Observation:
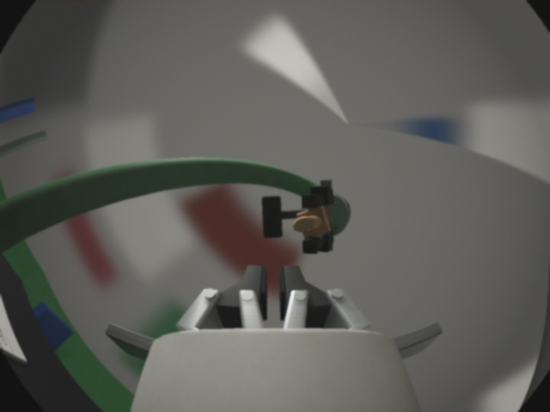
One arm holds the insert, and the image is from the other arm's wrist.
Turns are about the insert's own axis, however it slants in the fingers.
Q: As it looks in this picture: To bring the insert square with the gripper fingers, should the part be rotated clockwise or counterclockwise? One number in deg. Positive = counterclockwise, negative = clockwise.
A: -17
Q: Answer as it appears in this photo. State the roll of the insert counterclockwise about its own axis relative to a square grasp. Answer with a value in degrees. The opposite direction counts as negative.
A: 17
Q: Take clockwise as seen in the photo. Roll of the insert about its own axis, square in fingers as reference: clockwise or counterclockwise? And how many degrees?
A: Counterclockwise, 17 deg
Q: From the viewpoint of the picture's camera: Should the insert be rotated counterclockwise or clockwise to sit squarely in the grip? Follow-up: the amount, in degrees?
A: Clockwise, 17 deg
